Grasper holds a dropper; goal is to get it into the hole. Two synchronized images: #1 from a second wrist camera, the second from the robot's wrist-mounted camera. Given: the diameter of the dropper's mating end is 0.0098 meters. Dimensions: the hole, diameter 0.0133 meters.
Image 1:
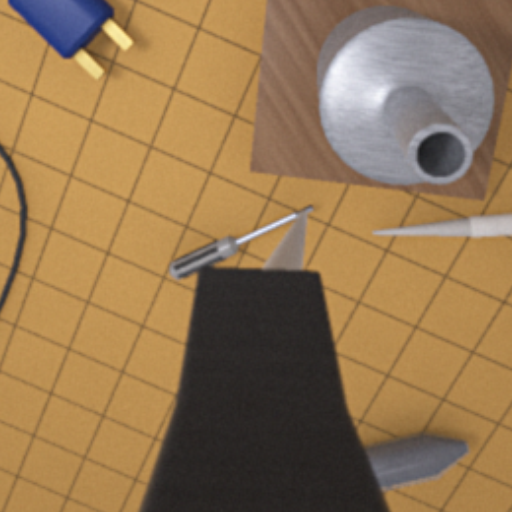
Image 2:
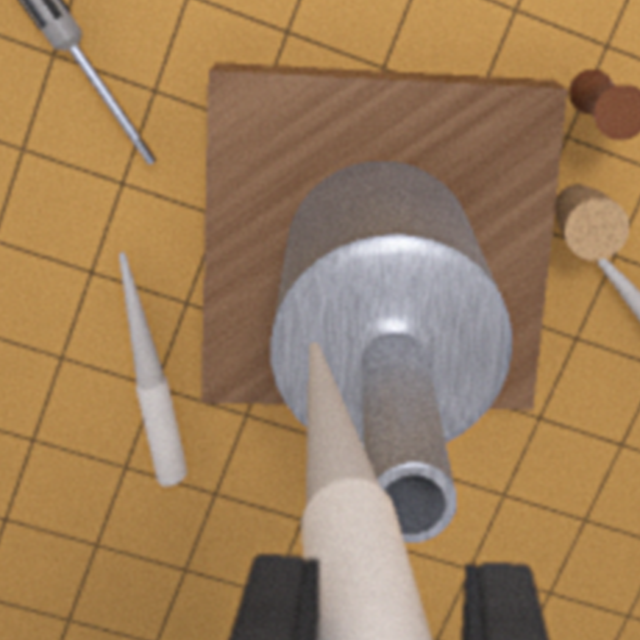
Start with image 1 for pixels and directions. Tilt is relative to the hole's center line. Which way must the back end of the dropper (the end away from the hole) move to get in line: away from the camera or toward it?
Away from the camera
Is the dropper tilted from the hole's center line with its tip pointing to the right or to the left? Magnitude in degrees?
4 degrees right
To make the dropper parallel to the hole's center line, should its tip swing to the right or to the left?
Left
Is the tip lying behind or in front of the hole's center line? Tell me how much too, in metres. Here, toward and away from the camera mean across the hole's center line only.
0.0050 m behind
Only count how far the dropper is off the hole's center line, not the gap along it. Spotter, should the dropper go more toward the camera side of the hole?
Yes
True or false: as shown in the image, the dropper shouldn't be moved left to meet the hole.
True
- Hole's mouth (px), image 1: (440, 154)
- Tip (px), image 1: (304, 213)
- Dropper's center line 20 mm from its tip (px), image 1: (294, 239)
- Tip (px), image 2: (314, 347)
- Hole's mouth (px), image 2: (412, 505)
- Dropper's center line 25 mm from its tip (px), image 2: (327, 414)
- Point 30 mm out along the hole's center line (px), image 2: (429, 638)
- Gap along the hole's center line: 0.0044 m
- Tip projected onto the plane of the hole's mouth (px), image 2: (314, 335)
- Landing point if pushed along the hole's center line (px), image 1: (304, 207)
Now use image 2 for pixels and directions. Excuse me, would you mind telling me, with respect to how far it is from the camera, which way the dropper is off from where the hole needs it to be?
Too near the camera
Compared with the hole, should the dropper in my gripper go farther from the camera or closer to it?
It should go farther from the camera.
